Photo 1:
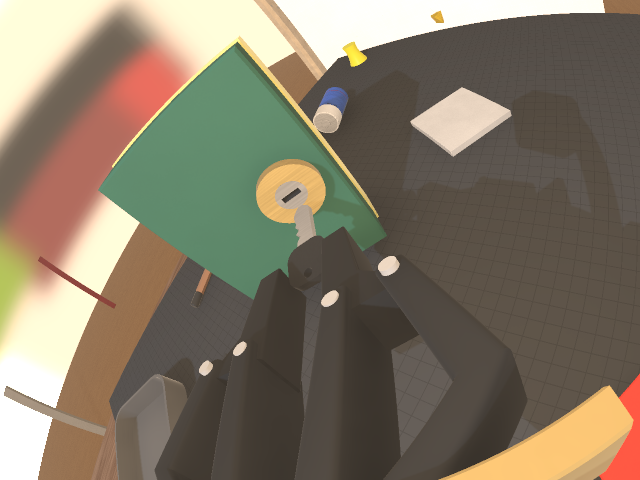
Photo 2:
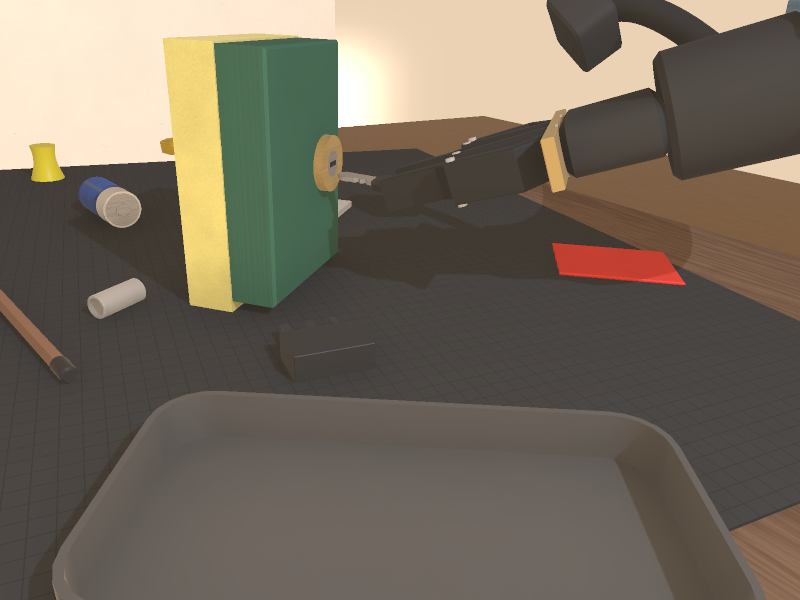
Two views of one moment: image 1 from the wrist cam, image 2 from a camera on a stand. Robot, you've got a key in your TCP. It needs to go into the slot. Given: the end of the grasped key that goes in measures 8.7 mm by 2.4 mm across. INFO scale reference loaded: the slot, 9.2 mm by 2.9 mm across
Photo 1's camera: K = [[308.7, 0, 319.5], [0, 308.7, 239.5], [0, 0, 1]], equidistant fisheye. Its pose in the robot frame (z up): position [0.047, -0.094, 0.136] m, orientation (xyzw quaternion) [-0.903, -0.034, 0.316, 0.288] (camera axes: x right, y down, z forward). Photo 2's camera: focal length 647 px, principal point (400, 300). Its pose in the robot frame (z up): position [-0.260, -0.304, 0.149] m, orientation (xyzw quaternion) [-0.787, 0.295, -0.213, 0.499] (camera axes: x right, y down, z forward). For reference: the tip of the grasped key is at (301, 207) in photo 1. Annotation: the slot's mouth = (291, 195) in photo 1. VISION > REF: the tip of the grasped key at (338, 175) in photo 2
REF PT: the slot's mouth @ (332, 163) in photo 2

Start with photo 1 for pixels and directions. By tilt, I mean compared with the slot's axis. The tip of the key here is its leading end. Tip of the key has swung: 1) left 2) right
2
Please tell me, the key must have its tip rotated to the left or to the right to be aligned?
To the left.
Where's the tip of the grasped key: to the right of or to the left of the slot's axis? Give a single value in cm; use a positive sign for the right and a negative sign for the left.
0.3
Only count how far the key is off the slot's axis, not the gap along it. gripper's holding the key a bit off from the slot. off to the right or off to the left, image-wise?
to the right
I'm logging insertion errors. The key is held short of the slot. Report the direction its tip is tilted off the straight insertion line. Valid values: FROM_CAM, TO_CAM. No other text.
TO_CAM
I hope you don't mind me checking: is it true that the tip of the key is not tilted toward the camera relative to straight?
No
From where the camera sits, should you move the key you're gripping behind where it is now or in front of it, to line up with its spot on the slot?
In front
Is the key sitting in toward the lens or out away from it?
out
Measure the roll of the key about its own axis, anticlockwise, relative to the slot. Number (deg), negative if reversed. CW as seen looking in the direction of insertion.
6
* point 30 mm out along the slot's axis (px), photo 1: (302, 239)
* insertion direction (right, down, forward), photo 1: [-0.20, -0.65, 0.73]
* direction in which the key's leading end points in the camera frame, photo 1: [-0.13, -0.72, 0.68]
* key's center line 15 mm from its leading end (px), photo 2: (362, 179)
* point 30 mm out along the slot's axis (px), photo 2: (383, 169)
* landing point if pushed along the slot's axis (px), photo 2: (333, 174)
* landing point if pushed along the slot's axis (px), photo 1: (300, 203)
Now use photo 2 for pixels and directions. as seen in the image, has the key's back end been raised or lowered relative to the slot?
it's been lowered.
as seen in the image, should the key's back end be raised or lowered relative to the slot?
it should be raised.
